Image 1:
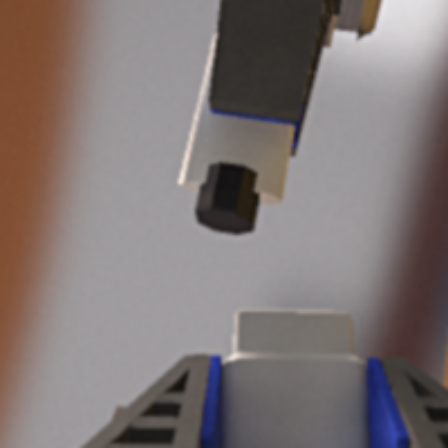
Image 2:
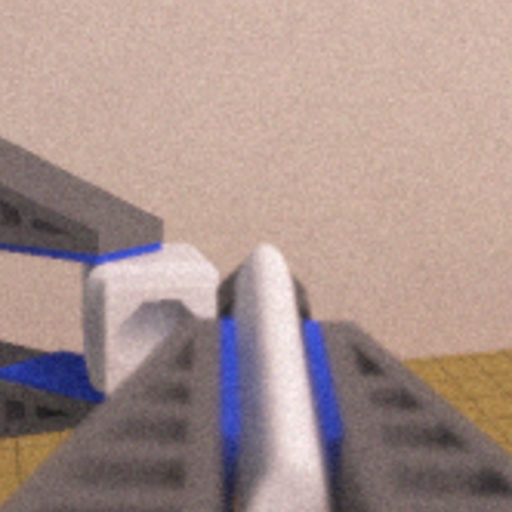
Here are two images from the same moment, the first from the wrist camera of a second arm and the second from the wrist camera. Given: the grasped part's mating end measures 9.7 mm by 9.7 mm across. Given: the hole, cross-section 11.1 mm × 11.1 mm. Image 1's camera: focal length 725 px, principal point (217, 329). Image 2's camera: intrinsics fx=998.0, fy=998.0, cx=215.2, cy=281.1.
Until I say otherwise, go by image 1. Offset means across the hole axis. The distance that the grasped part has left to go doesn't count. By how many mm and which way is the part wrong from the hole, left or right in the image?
10.0 mm left

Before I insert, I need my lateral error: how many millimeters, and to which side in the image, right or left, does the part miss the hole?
10.0 mm, left

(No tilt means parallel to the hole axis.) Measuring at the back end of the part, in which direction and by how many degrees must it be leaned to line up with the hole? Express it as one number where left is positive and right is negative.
+9.7°

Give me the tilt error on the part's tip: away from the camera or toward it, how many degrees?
Away from the camera, 10.8°

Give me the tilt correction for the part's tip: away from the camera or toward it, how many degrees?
Toward the camera, 10.8°

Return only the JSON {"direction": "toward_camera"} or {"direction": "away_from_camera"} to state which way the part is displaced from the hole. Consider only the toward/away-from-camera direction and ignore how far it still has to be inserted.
{"direction": "away_from_camera"}

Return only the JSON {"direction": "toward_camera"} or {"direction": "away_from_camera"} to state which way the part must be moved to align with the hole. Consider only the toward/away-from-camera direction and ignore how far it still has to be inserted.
{"direction": "toward_camera"}

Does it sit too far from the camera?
Yes.
